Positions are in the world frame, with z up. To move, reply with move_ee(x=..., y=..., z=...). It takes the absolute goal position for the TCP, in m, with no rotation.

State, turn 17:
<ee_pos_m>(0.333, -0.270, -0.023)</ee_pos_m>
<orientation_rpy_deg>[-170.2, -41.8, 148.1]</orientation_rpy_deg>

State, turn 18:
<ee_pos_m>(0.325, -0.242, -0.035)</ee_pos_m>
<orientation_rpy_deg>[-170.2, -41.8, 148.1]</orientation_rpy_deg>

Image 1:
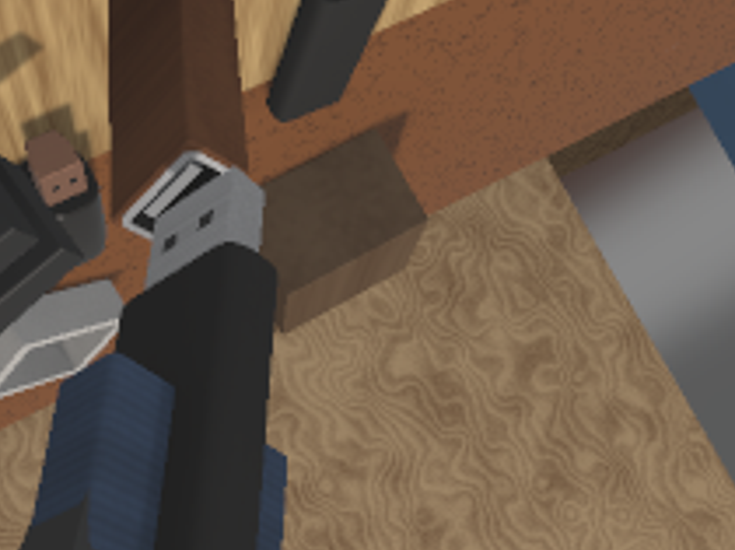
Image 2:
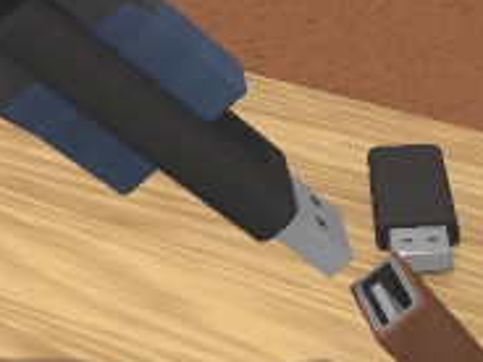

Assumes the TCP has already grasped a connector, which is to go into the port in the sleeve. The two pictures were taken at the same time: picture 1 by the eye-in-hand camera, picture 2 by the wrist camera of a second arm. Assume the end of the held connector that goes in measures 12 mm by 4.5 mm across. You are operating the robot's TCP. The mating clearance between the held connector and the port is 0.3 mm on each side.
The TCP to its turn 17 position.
move_ee(x=0.333, y=-0.270, z=-0.023)
